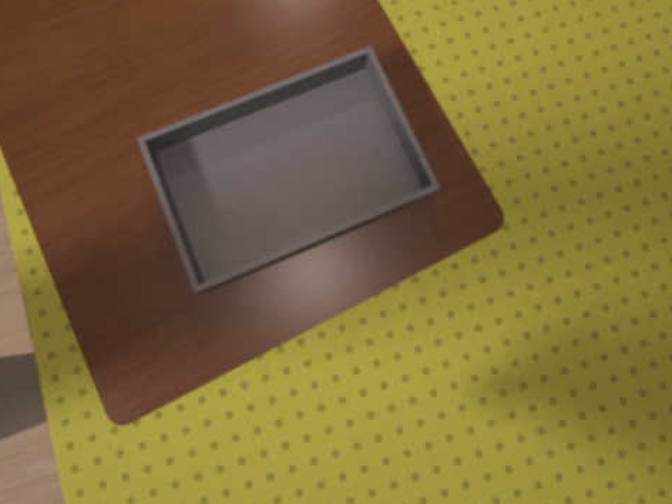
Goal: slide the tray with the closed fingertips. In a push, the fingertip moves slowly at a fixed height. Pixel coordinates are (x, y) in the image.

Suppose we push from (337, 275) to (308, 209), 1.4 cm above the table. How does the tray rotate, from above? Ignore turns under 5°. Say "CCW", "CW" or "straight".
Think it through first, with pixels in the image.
In the image, it goes mostly up.
The center of mass is at (289, 170).
The push's line passes through the center of mass.
Pushing up, through the center of mass, slides it with almost no turn.
Answer: straight
